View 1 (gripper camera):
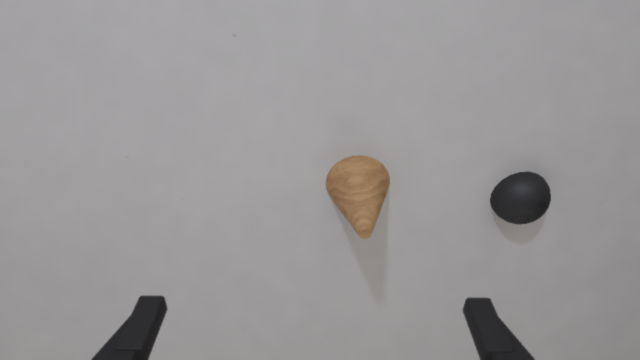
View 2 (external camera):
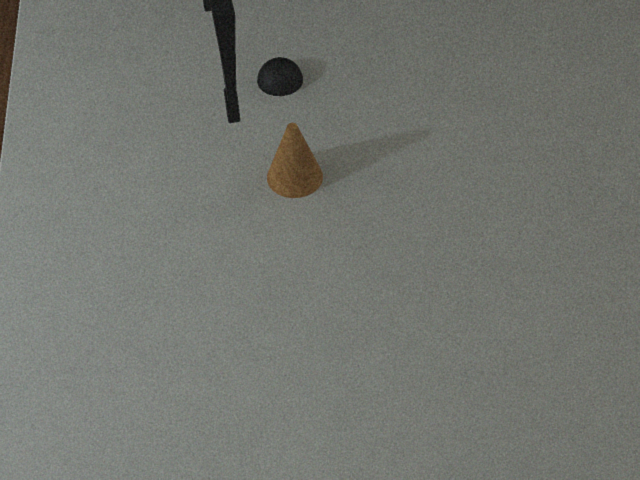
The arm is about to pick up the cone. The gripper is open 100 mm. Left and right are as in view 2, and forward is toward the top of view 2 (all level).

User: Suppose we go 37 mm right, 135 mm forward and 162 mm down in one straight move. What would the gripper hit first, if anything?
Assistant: The cone
